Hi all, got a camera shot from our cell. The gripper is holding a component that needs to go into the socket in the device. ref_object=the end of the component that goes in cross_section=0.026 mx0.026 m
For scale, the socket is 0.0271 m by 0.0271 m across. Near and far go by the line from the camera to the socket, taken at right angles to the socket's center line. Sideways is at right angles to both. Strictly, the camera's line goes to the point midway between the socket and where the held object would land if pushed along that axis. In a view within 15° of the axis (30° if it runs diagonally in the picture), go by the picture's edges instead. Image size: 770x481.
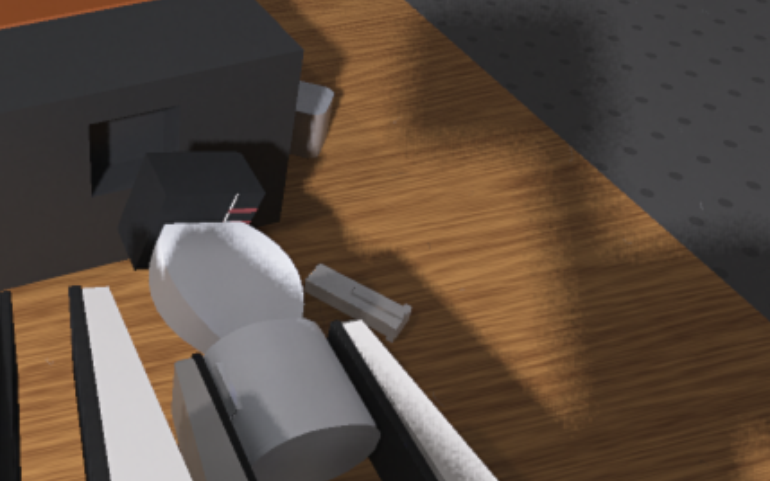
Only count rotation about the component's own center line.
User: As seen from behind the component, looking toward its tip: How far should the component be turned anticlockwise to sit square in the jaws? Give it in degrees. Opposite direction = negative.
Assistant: +15
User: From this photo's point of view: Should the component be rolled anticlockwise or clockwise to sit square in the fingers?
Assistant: Anticlockwise
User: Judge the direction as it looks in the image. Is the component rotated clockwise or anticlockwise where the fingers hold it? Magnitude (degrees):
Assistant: Clockwise, 15°
